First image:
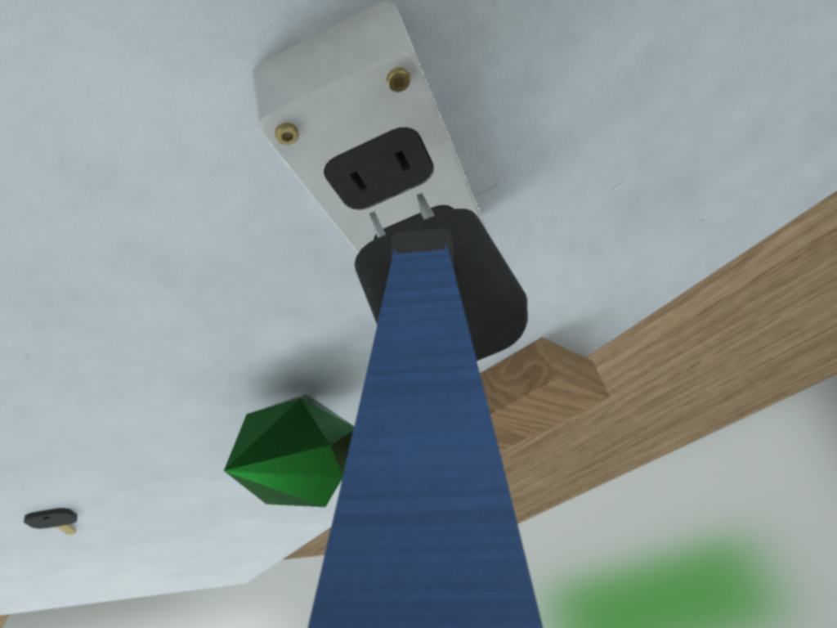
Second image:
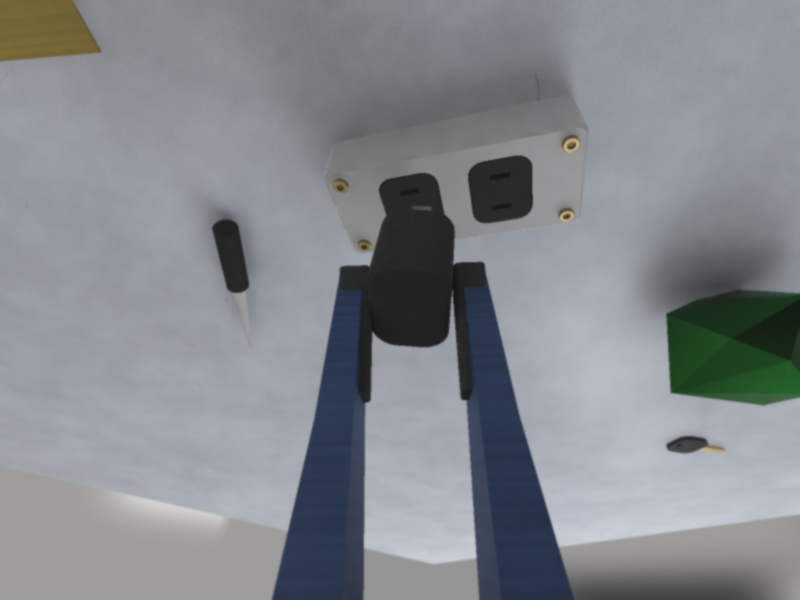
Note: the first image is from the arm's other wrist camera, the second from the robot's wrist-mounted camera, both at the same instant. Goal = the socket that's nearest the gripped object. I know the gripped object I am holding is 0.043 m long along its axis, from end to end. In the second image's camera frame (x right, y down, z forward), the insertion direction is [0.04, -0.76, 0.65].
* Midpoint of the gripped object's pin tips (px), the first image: [397, 210]
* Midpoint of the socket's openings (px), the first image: [380, 171]
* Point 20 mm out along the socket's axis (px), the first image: [396, 228]
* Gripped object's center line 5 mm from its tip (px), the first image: [404, 223]
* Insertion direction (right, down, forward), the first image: [-0.23, -0.83, 0.52]
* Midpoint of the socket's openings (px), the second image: [413, 206]
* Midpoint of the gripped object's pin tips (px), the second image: [422, 224]
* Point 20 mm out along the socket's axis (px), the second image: [411, 243]
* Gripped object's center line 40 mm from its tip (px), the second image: [410, 303]
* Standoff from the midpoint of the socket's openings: 12 mm
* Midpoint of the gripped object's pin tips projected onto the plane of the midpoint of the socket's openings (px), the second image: [422, 203]
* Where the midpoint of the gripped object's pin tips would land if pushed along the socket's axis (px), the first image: [388, 178]
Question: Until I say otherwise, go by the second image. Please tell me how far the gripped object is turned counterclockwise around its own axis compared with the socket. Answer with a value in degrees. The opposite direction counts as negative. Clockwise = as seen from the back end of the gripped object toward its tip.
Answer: -11
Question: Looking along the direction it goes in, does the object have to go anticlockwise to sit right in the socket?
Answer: Yes
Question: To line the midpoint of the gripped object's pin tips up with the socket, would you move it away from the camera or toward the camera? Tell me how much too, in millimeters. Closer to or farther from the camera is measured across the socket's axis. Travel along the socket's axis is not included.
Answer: Away, 2 mm
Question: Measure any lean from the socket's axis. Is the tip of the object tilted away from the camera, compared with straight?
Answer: Yes
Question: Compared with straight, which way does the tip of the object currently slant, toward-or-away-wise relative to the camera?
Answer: Away from the camera
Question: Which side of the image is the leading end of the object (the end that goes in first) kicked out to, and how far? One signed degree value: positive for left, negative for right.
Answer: -4°
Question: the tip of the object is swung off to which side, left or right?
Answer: right
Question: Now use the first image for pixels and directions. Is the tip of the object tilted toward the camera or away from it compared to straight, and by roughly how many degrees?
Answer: Away from the camera, 4°
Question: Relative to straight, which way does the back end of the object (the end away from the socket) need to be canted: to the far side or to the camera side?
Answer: Far side
